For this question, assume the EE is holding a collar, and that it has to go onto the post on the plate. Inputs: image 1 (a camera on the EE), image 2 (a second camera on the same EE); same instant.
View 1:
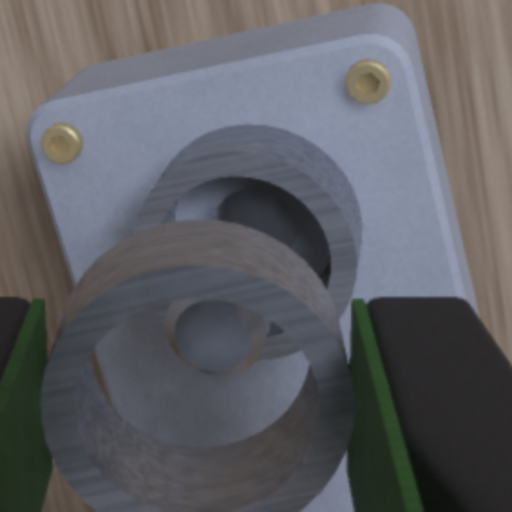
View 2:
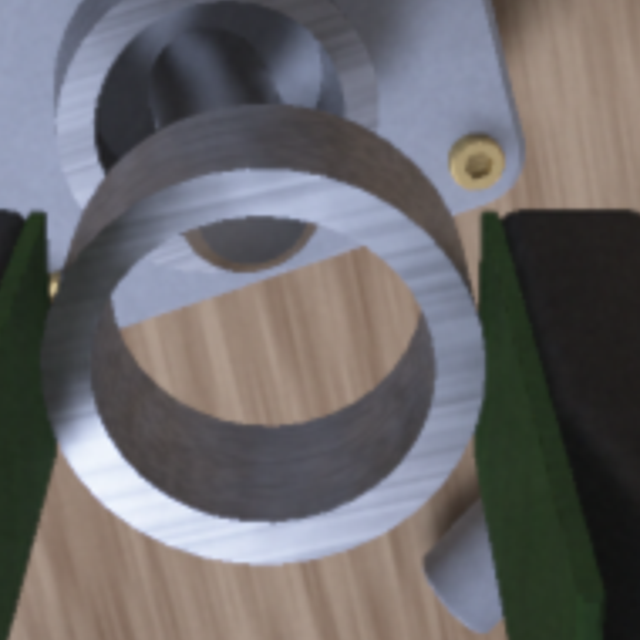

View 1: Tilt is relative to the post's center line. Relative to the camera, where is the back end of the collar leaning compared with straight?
Toward the camera
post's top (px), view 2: (254, 212)
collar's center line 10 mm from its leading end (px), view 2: (263, 370)
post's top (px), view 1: (212, 336)
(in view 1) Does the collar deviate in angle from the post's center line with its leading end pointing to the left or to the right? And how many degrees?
left, 9 degrees
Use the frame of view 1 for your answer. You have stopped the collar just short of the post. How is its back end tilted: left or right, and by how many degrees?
Right, 9°
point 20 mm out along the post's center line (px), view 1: (166, 455)
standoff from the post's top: 6.9 mm
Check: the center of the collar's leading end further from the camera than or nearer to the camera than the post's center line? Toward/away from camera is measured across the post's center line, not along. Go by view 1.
nearer
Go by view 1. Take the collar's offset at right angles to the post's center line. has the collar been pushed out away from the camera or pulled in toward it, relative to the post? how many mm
pulled in toward the camera, 2.4 mm
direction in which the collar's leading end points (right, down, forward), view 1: [0.00, -0.25, 0.97]
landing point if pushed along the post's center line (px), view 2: (251, 244)
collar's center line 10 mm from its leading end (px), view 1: (197, 407)
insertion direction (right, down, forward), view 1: [0.18, -0.28, 0.94]
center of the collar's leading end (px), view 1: (200, 350)
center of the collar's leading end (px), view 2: (267, 288)
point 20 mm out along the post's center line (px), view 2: (305, 352)
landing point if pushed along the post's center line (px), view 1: (214, 315)
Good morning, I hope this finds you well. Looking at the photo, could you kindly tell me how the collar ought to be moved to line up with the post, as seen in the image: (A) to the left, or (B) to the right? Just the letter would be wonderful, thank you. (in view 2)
B
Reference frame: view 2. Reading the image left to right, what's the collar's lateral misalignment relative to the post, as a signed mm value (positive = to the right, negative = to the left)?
-0.9 mm
